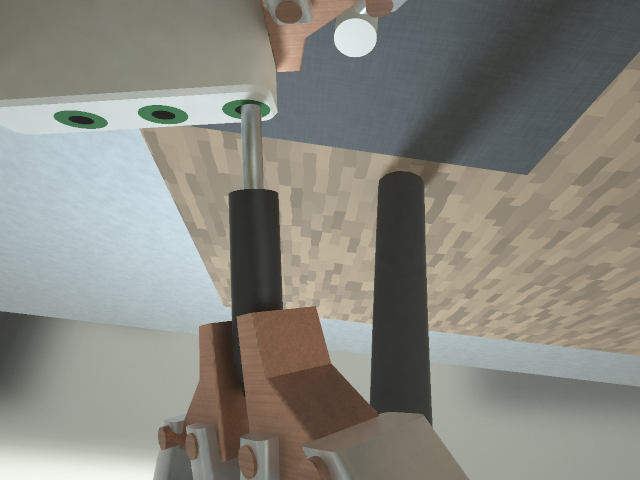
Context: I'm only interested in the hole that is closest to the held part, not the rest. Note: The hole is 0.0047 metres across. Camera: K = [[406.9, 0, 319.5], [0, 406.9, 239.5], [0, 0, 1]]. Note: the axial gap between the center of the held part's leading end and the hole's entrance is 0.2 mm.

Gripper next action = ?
Shift the held part 0.9 mm left and 2.6 mm farther from the camera. Then slide it straight in.

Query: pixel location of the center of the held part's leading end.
x=250, y=105

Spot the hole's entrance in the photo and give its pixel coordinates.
x=246, y=109

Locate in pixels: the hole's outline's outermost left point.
x=234, y=109

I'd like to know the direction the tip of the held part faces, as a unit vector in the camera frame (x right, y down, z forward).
[-0.05, -0.99, 0.09]

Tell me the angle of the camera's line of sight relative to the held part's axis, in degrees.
66

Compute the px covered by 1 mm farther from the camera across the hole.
2.0

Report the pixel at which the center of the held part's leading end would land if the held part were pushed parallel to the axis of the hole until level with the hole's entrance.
x=250, y=104
